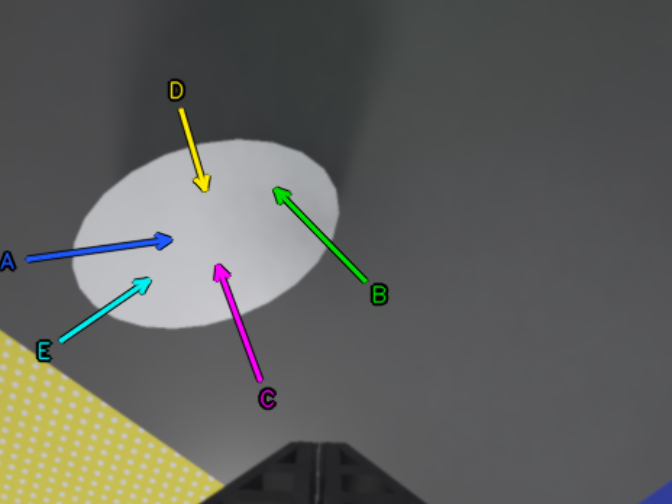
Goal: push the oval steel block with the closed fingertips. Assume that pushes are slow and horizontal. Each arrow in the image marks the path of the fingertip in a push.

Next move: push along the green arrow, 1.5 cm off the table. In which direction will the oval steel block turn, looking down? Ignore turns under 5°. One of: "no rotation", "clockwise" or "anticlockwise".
anticlockwise
